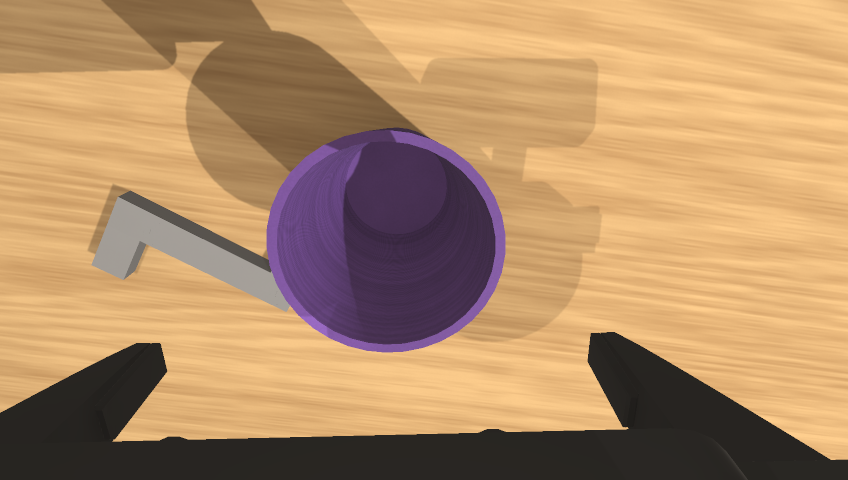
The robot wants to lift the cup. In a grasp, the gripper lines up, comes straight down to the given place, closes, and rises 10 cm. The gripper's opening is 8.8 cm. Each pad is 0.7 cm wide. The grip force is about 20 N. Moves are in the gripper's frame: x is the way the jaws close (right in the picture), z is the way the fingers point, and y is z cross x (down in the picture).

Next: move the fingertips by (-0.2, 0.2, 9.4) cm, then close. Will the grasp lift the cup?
Yes.

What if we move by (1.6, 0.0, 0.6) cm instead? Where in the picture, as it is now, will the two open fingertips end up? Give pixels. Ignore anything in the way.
(251, 337) and (651, 328)

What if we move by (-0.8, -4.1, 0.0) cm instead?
(71, 162) and (562, 152)

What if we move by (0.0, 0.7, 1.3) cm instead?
(196, 351) and (568, 343)
